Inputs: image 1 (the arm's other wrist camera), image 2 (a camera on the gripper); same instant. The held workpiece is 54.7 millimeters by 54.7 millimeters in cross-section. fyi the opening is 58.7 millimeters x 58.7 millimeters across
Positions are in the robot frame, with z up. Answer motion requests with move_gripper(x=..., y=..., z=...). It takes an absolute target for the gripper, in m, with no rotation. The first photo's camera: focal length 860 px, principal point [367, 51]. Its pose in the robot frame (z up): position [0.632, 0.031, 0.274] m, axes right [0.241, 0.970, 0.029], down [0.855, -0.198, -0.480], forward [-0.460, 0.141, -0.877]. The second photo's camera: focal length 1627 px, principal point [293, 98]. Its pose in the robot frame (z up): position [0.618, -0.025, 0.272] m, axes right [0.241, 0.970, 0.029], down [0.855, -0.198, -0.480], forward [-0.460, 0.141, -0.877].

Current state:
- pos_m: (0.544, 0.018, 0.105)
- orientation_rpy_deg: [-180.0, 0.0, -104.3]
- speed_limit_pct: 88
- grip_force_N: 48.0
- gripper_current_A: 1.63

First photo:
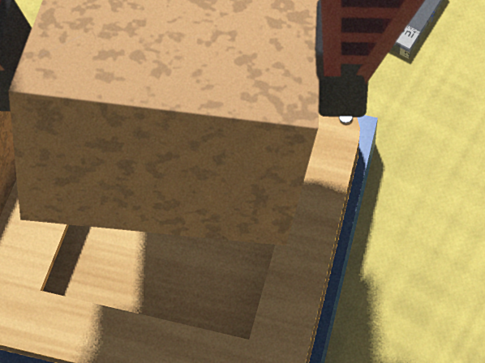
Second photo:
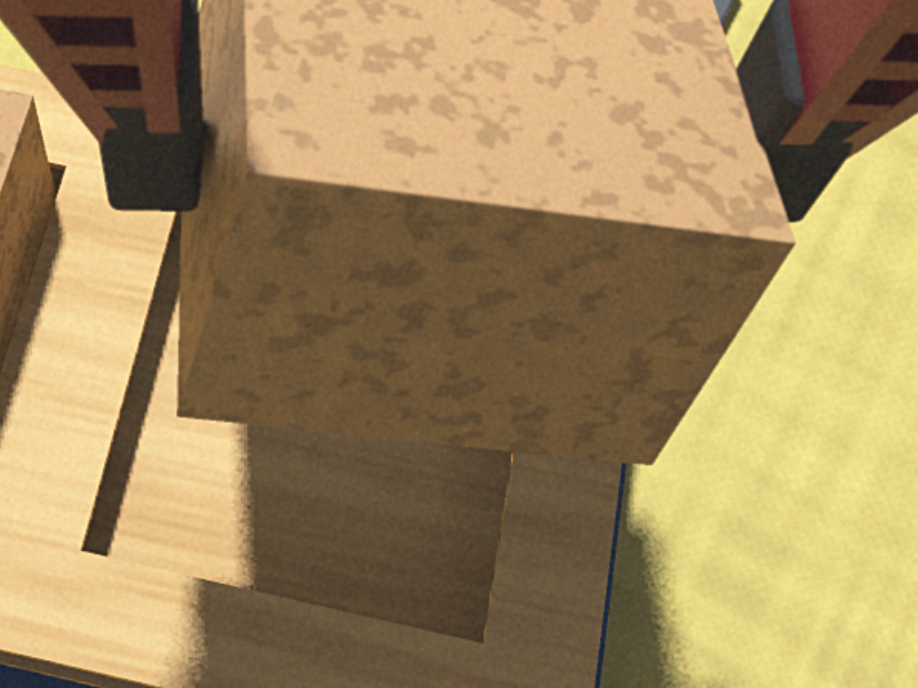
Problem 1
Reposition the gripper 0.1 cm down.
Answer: move_gripper(x=0.544, y=0.018, z=0.104)

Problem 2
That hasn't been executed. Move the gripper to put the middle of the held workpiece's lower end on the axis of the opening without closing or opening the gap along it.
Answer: move_gripper(x=0.544, y=0.011, z=0.105)
